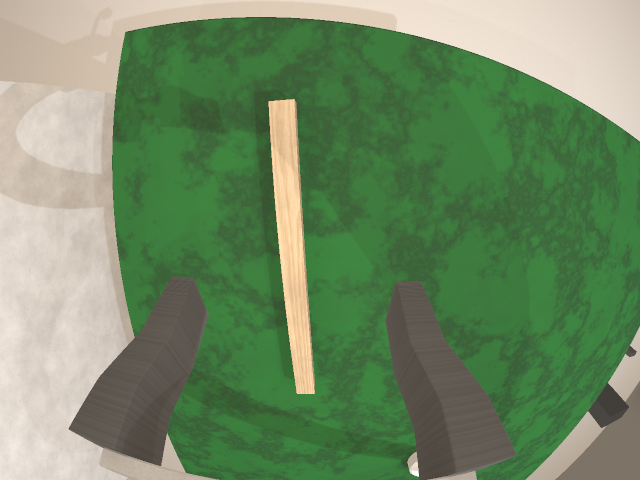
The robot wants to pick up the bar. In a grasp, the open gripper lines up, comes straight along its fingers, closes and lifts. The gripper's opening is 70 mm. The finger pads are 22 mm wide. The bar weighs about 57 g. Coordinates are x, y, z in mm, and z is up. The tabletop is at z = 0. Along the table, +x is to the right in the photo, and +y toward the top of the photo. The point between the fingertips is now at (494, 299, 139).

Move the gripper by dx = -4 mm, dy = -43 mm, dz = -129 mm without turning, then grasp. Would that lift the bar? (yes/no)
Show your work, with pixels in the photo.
Open fingertips: (261, 267) and (346, 268)
Their height above the table: 11 mm
Way in: clear.
The fingers overlap it by 12 mm from their tips.
Width at the pads: 18 mm
Once gripped, the pads press on it head-on.
Weight: about 57 g
Center of mass: (294, 273)
The pads can hold that.
Answer: yes
